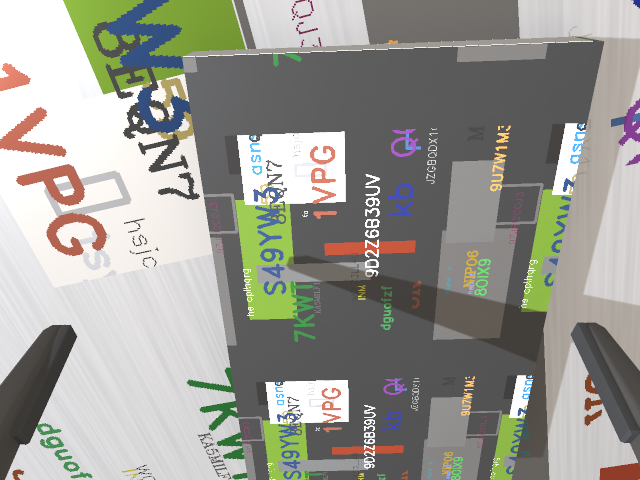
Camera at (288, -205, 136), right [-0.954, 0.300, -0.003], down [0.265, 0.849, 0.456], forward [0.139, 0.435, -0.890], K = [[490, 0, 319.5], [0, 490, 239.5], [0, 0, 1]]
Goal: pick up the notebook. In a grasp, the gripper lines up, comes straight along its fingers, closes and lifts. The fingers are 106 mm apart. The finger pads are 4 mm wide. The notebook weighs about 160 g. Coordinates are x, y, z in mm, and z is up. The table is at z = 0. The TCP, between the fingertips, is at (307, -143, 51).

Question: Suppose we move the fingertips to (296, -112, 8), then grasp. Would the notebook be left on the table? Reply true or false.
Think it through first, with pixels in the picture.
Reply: Open fingertips: (217, 313) and (551, 312)
Their height above the table: 8 mm
Way in: clear.
The fingers overlap it by 6 mm from their tips.
Width at the pads: 98 mm
Once gripped, the pads press on it head-on.
Weight: about 160 g
Center of mass: (381, 305)
The pads can hold that.
Answer: false
